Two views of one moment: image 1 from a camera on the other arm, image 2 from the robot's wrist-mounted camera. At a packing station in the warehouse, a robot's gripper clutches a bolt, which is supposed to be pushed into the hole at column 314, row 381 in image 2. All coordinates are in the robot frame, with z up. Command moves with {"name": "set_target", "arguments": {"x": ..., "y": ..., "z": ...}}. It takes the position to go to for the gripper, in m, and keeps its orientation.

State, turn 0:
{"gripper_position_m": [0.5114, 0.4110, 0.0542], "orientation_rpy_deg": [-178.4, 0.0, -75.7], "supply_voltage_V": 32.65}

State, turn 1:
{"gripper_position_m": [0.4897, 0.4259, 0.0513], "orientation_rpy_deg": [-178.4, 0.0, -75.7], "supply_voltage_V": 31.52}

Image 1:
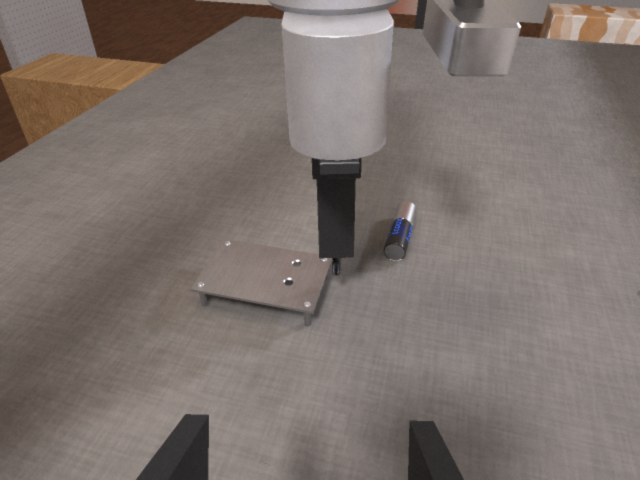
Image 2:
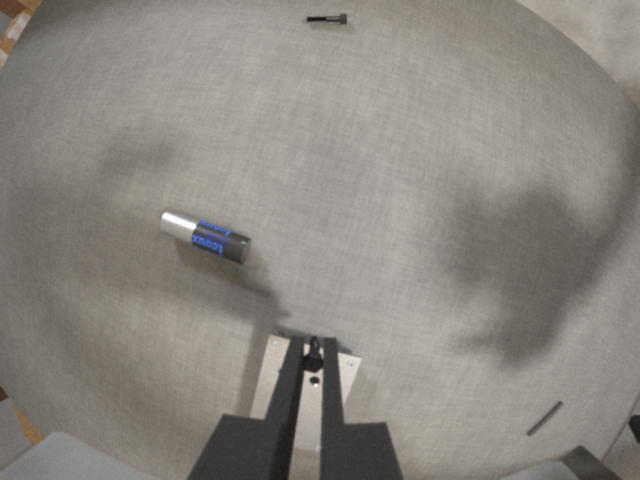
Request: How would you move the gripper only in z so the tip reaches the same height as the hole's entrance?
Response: {"name": "set_target", "arguments": {"x": 0.4897, "y": 0.4259, "z": 0.0423}}
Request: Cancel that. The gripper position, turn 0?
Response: [0.5114, 0.4110, 0.0542]
